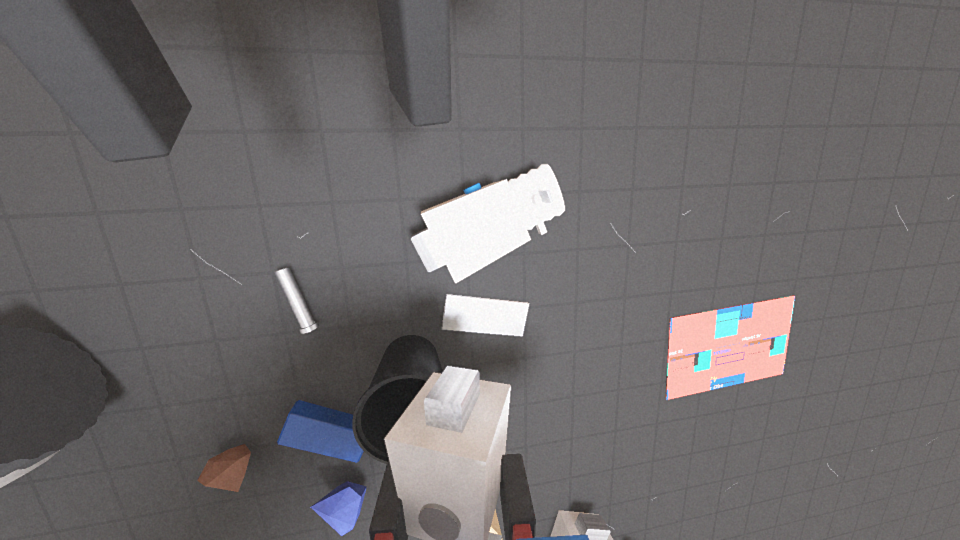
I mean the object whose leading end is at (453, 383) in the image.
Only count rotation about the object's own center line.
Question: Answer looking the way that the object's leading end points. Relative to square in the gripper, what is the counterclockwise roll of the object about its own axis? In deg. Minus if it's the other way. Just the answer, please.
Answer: 19

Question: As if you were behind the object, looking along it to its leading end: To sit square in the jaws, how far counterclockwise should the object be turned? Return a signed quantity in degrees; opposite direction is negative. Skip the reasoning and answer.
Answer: -19

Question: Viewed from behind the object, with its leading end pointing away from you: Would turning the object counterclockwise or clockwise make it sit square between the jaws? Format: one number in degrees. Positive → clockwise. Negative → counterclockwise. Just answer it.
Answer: 19

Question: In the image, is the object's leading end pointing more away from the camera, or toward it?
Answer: Toward
